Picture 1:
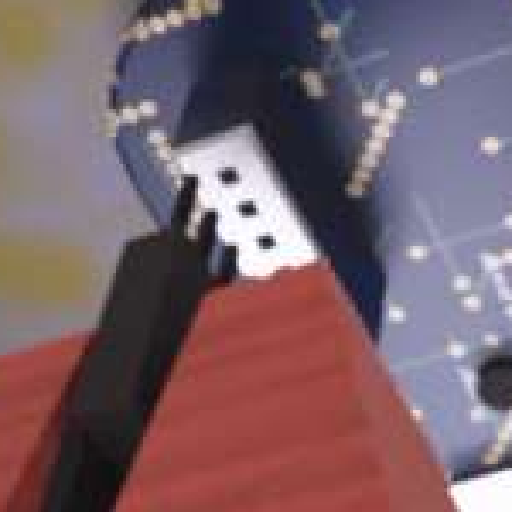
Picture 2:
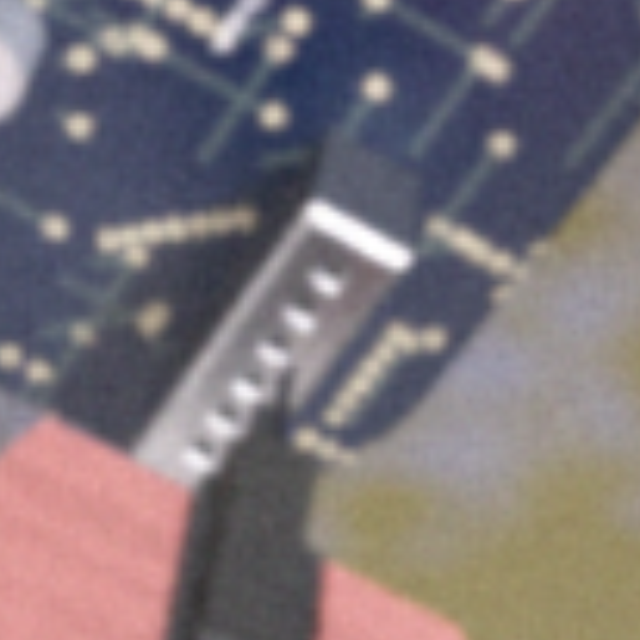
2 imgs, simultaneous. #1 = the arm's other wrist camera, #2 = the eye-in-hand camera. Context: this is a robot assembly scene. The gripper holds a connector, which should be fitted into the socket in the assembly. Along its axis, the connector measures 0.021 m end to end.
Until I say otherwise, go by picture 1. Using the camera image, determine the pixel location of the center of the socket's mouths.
x=275, y=258
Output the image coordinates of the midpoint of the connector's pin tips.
x=242, y=263
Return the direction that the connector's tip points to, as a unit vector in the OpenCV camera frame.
[-0.01, -0.49, 0.87]
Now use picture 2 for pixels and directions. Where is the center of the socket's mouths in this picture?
x=265, y=365
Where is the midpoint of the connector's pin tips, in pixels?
x=221, y=460
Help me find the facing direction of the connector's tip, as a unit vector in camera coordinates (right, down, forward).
[-0.01, -0.49, 0.87]
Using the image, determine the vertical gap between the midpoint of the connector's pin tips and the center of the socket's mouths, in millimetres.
4.3
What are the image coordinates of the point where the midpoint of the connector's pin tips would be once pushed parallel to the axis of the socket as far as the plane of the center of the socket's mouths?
x=234, y=407
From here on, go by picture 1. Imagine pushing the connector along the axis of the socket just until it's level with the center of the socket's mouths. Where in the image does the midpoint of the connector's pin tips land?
x=253, y=220
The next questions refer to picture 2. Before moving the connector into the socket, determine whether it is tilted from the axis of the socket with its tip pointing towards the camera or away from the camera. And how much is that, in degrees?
0°
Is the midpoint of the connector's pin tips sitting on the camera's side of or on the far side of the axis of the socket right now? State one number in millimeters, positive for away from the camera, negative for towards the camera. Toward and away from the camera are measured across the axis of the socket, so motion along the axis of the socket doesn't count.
2.9
